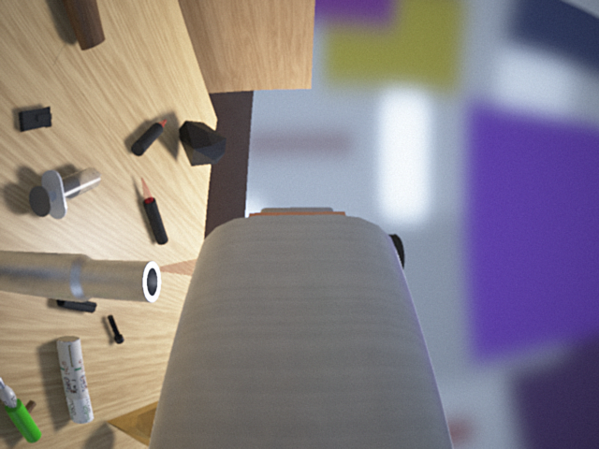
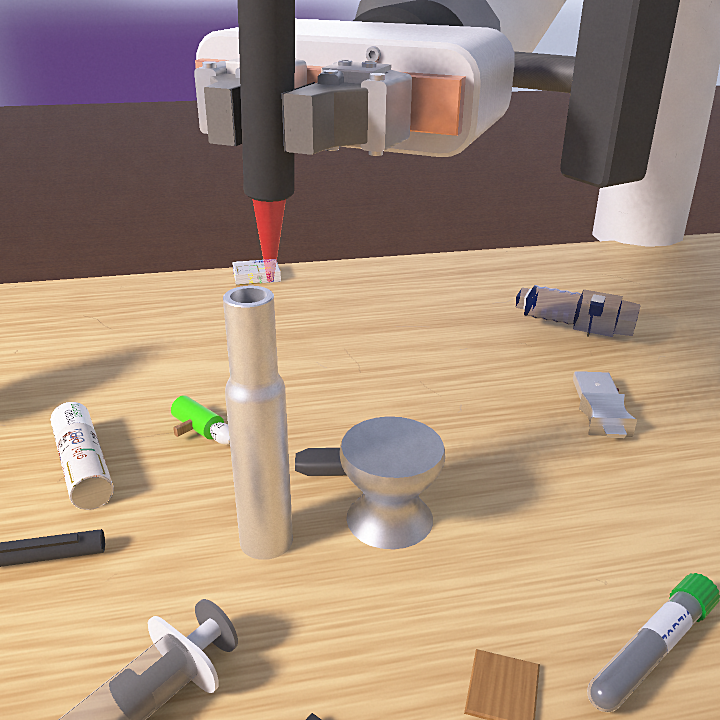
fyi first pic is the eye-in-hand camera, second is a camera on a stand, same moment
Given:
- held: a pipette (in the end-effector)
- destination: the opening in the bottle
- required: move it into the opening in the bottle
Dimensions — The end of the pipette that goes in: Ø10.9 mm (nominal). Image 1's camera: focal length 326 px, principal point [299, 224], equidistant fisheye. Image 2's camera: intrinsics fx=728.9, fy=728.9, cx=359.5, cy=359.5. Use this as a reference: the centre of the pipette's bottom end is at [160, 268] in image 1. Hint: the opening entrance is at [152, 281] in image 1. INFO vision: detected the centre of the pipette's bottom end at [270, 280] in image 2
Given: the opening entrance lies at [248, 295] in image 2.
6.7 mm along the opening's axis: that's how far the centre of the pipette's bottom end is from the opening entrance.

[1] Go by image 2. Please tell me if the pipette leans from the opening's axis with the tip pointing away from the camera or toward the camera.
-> away
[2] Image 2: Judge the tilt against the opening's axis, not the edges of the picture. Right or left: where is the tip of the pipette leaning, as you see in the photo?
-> left
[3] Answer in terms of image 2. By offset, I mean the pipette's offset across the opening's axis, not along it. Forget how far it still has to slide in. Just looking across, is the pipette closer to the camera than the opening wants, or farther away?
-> closer
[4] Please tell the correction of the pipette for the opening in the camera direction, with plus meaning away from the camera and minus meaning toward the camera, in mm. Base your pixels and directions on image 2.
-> +4 mm
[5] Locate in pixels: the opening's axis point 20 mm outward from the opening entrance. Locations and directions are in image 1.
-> [197, 283]
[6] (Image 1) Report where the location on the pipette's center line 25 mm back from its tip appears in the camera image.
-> [220, 266]
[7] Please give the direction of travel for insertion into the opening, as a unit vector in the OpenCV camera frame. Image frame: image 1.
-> [-1.00, 0.01, -0.01]
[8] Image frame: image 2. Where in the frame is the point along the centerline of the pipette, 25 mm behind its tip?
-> [269, 209]
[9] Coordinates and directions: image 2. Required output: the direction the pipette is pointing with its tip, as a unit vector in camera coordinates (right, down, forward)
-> [-0.05, 0.85, 0.53]
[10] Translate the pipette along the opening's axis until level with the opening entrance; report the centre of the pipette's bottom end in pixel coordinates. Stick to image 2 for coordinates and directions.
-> [271, 298]
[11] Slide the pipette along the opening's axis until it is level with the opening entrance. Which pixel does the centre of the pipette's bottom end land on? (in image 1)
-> [145, 268]
